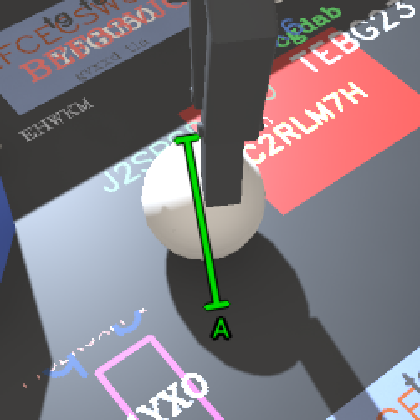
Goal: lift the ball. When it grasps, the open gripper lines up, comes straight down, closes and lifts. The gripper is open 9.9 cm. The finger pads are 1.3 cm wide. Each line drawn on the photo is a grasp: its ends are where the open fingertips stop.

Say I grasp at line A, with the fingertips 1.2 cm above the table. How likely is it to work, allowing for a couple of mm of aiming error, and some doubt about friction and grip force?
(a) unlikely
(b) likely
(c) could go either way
b
